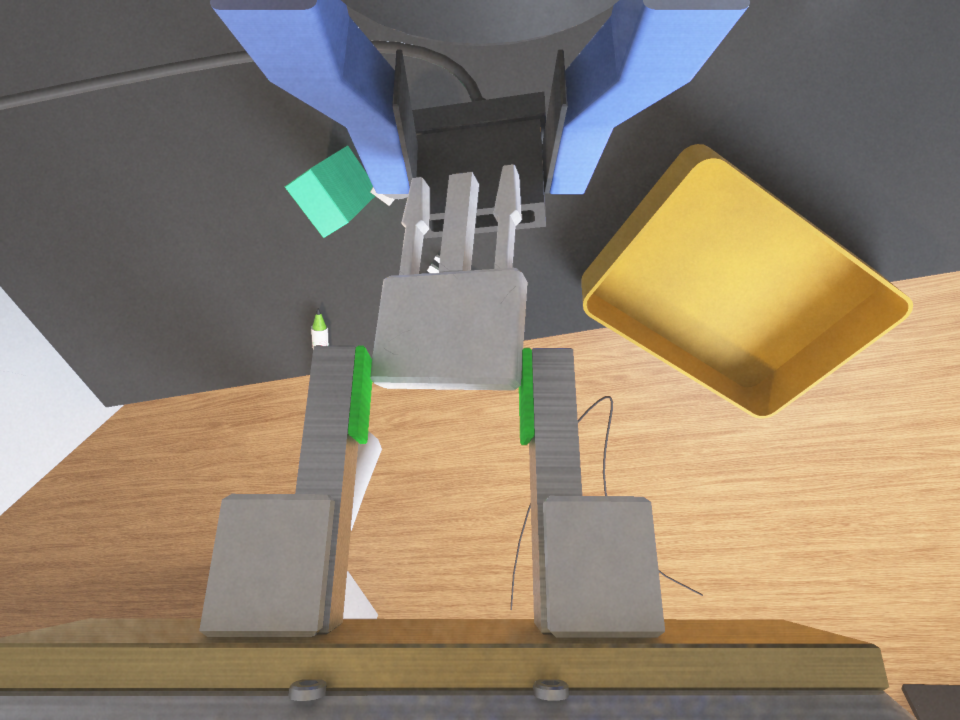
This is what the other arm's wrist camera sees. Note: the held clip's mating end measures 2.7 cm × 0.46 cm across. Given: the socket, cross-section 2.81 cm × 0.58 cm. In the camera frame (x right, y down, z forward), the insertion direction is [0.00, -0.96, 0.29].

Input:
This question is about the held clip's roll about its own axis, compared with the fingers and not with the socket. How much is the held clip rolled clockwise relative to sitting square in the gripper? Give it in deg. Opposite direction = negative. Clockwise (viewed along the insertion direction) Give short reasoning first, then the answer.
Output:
Across its leading end, its midline runs from x=415, y=184 to x=517, y=171
Square in the fingers, that would run from x=410, y=173 to x=518, y=182
So it's rolled about 20° anticlockwise
Answer: -20
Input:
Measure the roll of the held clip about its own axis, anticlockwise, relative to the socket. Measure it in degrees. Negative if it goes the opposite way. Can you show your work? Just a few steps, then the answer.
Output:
Across its leading end, its midline runs from x=415, y=184 to x=517, y=171
Matched to the socket, that would run from x=412, y=179 to x=518, y=176
So it's rolled about 8° anticlockwise
Answer: 8
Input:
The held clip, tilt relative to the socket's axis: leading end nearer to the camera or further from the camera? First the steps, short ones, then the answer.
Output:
Leading end at x=464, y=177
30 mm back along its center line: x=451, y=303
If it were straight, that would be at x=463, y=301
The difference has a component of 2.3 px further from the camera
At about 1.94 px/mm, that's 2.3 / 1.94 = 1.2 mm
Its rear end leans asin(1.2 / 30) = 2° that way, so its leading end points nearer to the camera
Answer: nearer
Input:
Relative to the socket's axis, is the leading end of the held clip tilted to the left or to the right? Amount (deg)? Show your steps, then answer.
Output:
Leading end at x=464, y=177
30 mm back along its center line: x=451, y=303
If it were straight, that would be at x=463, y=301
The difference has a component of 12.5 px to the left
At about 4.82 px/mm, that's 12.5 / 4.82 = 2.6 mm
Its rear end leans asin(2.6 / 30) = 5° that way, so its leading end points to the right
Answer: 5° right
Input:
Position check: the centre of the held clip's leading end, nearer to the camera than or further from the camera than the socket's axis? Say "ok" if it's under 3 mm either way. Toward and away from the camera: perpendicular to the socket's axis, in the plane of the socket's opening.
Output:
nearer
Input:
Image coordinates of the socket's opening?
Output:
x=481, y=221
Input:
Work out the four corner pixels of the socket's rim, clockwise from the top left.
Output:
x=426, y=220, x=533, y=209, x=535, y=222, x=432, y=232
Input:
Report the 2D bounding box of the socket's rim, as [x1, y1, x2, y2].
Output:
[426, 209, 535, 232]
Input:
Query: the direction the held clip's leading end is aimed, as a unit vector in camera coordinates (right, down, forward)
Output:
[0.08, -0.96, 0.25]
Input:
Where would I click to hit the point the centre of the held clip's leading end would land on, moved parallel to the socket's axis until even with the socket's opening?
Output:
x=464, y=172
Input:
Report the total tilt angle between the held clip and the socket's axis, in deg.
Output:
5
